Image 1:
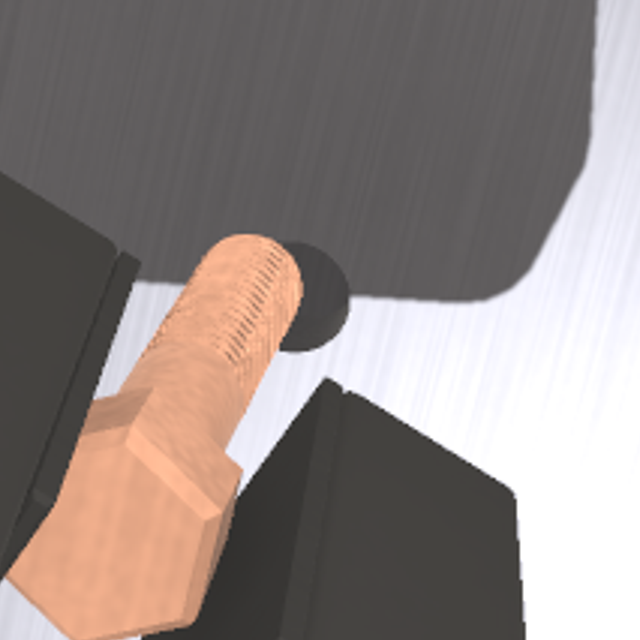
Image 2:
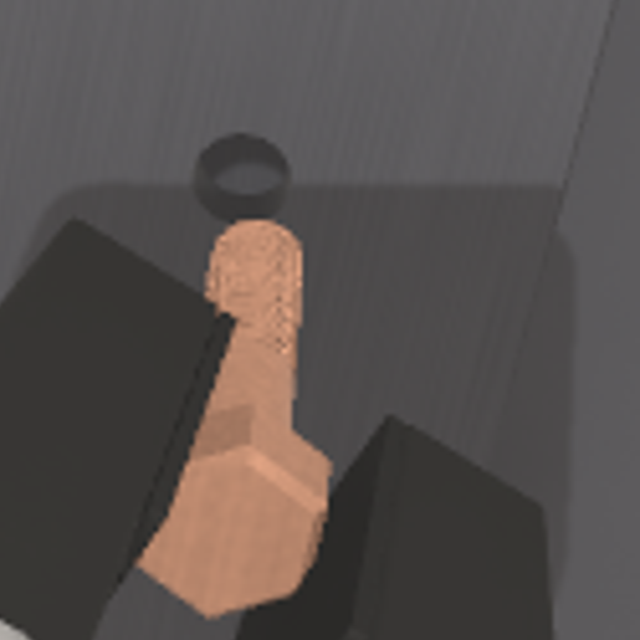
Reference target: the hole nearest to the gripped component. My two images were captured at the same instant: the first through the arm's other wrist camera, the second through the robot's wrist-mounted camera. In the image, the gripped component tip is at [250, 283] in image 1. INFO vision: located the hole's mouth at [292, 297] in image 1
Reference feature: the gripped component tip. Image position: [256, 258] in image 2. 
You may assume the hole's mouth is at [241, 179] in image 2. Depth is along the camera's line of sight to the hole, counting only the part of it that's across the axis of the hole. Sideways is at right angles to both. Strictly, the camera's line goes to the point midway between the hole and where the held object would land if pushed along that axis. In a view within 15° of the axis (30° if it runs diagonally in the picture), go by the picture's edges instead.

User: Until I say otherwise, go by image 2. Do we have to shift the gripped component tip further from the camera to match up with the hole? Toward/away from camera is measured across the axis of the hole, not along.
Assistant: No
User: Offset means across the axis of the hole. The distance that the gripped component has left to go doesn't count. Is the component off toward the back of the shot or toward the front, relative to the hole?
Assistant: Toward the back
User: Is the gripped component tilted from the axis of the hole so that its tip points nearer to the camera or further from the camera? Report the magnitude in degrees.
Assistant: Nearer, 1°
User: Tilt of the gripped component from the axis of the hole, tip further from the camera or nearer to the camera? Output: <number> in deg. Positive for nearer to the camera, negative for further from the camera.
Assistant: 1
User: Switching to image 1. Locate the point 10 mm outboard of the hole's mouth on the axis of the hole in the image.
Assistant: [260, 368]
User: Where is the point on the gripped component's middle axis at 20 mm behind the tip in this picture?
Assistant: [165, 431]
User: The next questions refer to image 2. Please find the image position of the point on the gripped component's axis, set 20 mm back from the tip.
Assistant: [240, 418]
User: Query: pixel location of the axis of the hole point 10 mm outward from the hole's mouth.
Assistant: [231, 243]
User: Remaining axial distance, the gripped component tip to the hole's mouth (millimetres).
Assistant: 5.8 mm
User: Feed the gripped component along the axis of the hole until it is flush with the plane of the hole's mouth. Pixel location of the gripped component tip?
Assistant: [262, 221]
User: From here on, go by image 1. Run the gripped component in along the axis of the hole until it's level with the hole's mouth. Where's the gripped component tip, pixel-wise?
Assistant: [269, 245]
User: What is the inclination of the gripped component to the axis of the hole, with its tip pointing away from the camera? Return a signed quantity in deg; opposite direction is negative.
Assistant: 1
